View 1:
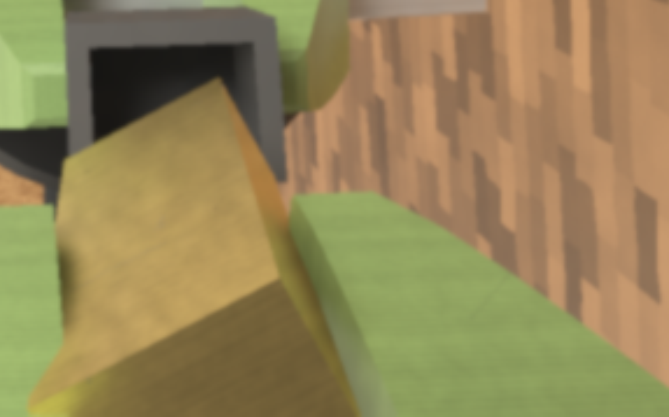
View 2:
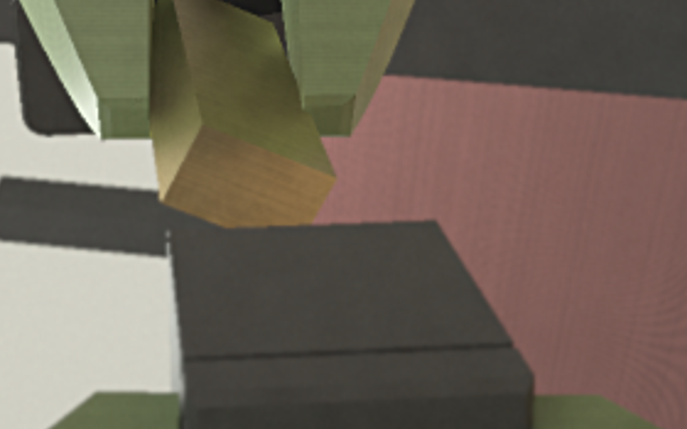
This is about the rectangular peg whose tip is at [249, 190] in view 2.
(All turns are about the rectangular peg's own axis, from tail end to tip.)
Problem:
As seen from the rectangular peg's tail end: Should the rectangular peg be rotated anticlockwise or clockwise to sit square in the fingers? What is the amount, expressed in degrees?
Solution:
clockwise, 27 deg
